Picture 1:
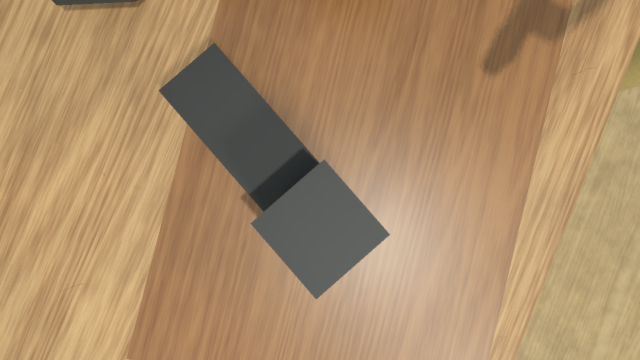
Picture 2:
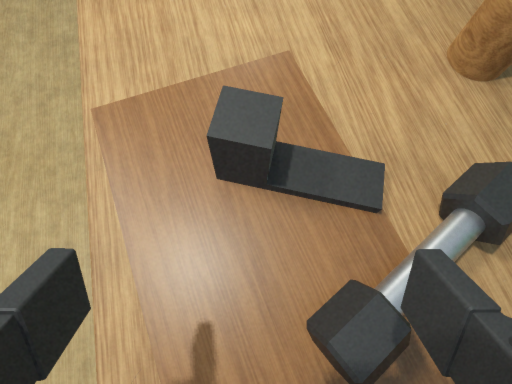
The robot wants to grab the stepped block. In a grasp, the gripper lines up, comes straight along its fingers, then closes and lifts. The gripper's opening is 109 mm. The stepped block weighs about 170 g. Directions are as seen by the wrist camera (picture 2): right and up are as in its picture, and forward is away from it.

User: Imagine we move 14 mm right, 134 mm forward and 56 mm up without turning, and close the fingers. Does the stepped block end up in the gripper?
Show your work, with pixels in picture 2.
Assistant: Open fingertips: (200, 158) and (338, 159)
Their height above the table: 34 mm
Way in: clear.
The fingers overlap it by 28 mm from their tips.
Width at the pads: 46 mm
Once gripped, the pads press on it about 5° from head-on.
Weight: about 170 g
Center of mass: (268, 152)
The pads can hold that.
Answer: Yes.

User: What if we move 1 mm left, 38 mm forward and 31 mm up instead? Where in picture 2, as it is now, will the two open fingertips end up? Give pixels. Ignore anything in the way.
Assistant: (129, 188) and (363, 189)

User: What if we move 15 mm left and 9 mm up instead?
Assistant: (39, 254) and (363, 254)

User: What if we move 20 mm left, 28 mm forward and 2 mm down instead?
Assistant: (75, 265) and (328, 265)

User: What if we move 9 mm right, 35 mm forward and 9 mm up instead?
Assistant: (148, 236) and (388, 237)
